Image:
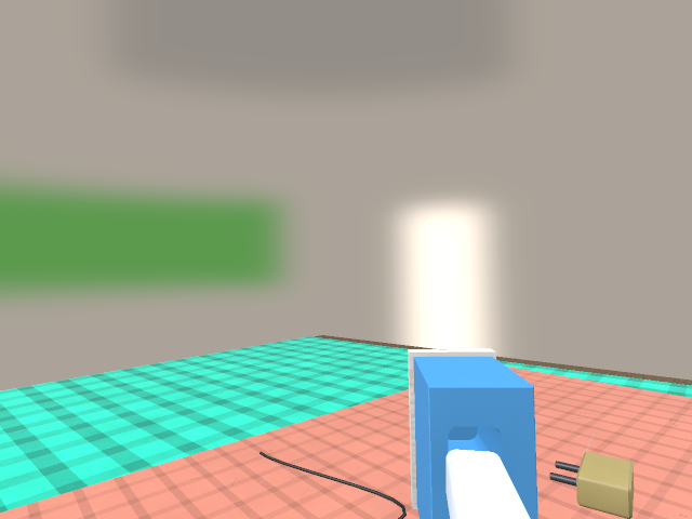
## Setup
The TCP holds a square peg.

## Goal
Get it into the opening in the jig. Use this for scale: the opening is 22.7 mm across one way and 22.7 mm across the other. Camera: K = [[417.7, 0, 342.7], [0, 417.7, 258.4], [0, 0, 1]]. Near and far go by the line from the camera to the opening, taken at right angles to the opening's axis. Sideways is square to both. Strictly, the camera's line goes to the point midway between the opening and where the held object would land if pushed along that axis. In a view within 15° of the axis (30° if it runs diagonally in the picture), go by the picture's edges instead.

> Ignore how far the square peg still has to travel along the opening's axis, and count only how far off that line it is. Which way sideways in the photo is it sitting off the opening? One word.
left
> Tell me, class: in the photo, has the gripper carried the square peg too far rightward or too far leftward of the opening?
It has carried it too far leftward.
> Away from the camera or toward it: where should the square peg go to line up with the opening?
Toward it
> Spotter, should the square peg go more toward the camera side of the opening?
Yes
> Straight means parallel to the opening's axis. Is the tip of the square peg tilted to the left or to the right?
The tip is tilted to the right.
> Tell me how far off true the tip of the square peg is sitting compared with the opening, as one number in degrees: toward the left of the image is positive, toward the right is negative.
-4°
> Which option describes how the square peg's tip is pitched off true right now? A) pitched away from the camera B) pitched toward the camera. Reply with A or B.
A
